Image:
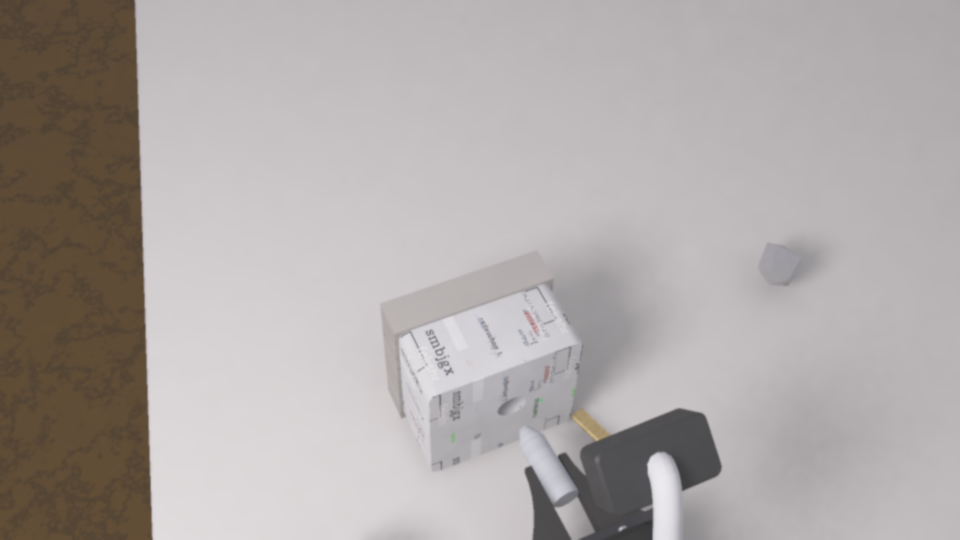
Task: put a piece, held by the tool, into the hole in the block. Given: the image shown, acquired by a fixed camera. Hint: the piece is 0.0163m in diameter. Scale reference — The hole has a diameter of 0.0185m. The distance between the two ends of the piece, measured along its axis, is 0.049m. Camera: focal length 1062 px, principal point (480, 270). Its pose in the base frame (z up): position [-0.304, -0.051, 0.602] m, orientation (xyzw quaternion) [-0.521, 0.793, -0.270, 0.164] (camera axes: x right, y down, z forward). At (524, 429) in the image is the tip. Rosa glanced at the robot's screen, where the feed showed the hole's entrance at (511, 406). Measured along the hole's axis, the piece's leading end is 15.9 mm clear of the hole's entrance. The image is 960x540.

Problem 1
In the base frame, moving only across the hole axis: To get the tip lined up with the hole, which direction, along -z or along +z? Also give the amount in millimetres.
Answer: 1.6 mm +z
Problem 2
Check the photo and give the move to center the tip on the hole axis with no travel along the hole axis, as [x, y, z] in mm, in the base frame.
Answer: [0.0, 0.6, 1.6]
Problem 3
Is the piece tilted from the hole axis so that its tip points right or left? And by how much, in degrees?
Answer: 4° left
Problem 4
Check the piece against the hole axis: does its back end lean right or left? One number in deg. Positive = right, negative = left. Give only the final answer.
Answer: 4
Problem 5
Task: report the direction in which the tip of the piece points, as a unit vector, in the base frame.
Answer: [1.00, 0.06, 0.00]
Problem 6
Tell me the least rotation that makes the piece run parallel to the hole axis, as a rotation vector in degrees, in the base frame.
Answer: [0, 0, -4]
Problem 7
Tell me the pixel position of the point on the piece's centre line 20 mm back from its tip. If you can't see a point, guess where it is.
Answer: (540, 456)
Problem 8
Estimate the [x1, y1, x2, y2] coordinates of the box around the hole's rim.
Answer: [497, 396, 525, 415]
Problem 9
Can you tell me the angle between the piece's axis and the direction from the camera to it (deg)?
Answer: 67
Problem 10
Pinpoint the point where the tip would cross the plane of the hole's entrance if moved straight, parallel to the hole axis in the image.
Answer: (512, 407)
